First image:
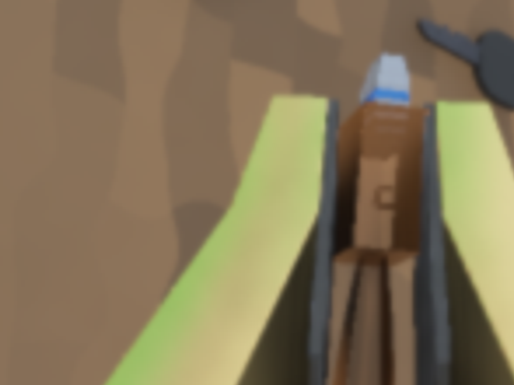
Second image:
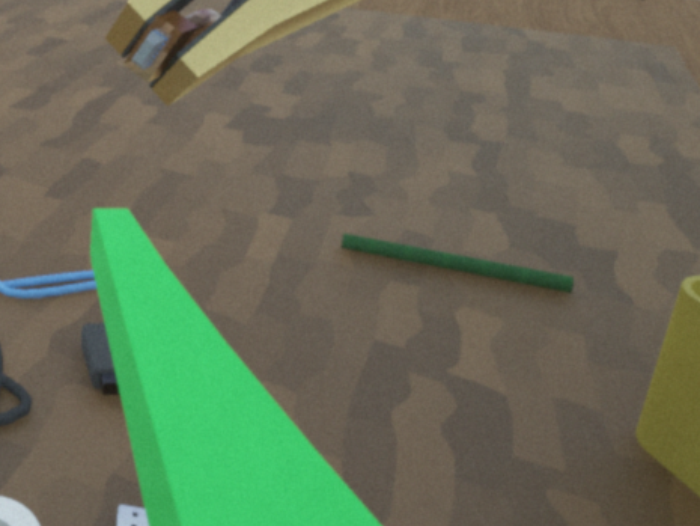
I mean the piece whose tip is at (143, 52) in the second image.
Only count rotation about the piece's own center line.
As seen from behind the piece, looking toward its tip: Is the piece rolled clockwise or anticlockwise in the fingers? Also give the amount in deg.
Clockwise, 12.2°
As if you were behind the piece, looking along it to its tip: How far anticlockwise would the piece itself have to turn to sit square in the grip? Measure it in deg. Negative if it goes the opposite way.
12.2
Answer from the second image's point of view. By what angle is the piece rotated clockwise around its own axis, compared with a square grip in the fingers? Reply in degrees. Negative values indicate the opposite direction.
-12.2
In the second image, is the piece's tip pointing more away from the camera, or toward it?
Toward
